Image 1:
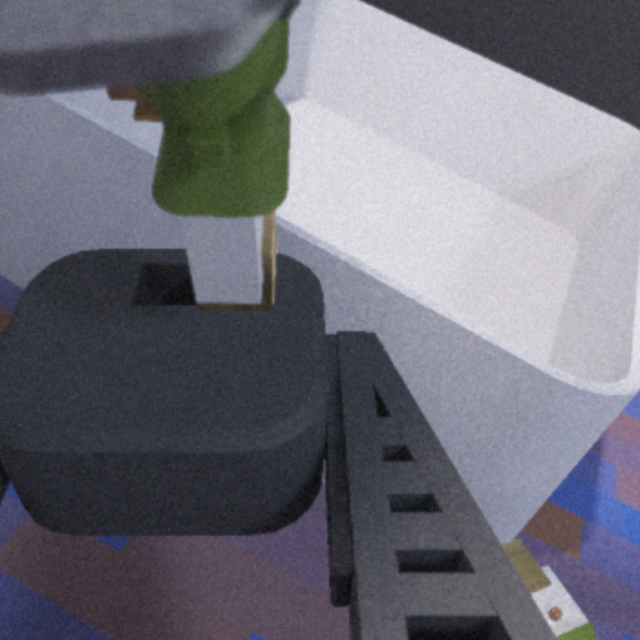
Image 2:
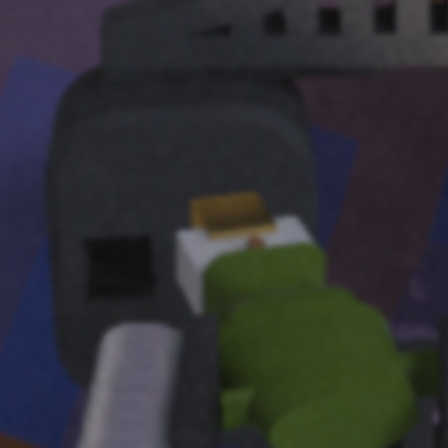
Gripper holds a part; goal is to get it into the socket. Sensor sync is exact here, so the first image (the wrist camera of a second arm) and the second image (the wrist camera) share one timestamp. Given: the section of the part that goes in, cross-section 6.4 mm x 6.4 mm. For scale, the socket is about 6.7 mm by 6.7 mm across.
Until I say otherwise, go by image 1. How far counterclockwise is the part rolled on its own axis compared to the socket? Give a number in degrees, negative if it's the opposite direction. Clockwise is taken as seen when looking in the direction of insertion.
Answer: -1
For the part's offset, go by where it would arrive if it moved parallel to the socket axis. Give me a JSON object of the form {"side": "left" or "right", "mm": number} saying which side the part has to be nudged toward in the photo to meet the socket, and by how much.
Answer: {"side": "left", "mm": 6.6}
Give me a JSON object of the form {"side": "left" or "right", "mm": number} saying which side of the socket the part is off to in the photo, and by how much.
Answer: {"side": "right", "mm": 6.6}
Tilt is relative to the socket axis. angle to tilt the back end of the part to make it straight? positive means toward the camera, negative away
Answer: -13°
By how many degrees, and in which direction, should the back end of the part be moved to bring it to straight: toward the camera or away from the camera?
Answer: 13°, away from the camera
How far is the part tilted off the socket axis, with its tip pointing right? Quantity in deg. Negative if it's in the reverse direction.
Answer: 2
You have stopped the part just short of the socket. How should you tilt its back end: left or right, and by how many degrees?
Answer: Right, 2°
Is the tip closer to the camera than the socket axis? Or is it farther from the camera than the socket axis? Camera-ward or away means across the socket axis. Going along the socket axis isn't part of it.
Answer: Closer
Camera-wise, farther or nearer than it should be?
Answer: Nearer
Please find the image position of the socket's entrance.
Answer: [169, 283]
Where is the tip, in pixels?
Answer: [238, 280]
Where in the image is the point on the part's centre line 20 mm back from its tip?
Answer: [218, 98]
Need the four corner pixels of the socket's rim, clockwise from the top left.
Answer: [143, 262], [203, 262], [197, 304], [132, 304]
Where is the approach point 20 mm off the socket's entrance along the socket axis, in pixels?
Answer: [142, 116]
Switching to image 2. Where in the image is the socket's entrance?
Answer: [119, 267]
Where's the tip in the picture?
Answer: [223, 225]
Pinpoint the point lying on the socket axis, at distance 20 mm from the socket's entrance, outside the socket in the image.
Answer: [111, 362]
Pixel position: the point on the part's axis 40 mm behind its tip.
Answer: [345, 425]
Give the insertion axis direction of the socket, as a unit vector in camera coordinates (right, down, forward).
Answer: [-0.10, -0.28, 0.95]
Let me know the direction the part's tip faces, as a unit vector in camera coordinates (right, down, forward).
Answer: [-0.32, -0.26, 0.91]
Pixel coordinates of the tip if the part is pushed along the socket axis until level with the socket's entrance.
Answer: [221, 184]
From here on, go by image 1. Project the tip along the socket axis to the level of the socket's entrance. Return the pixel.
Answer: [243, 358]
